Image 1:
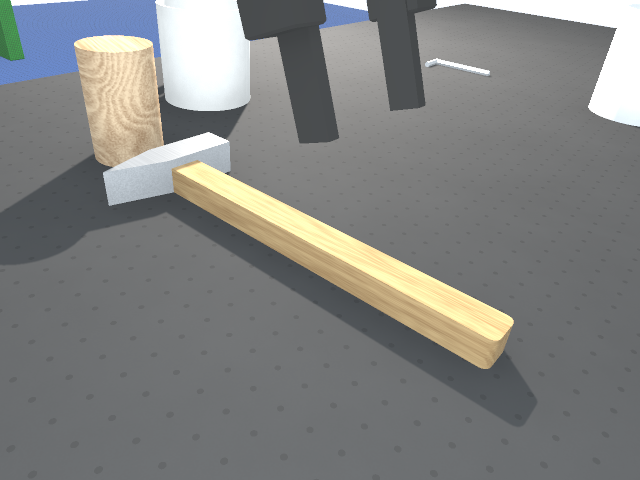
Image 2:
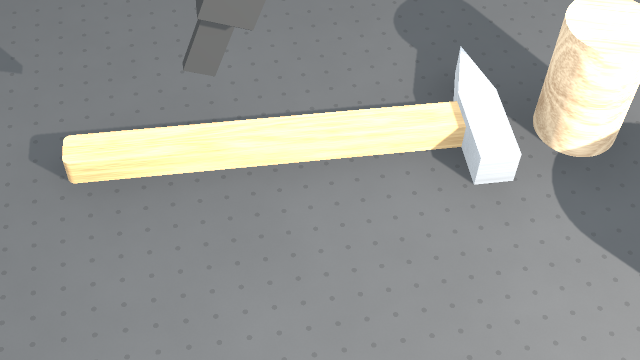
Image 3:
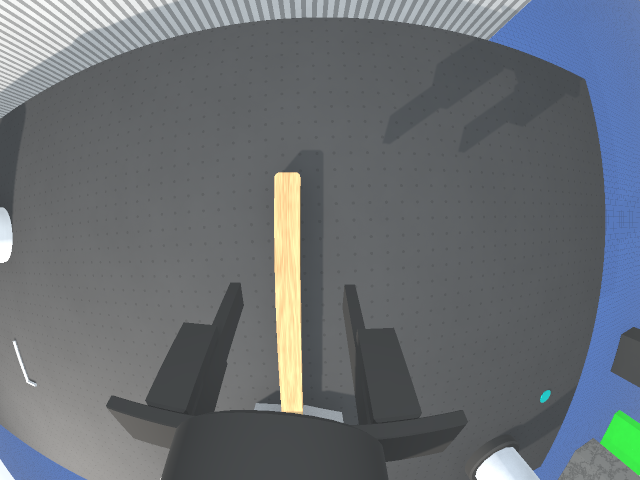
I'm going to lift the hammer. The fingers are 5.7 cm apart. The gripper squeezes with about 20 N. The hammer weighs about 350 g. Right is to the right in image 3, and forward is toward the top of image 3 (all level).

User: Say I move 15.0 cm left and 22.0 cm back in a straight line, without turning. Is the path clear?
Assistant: Yes
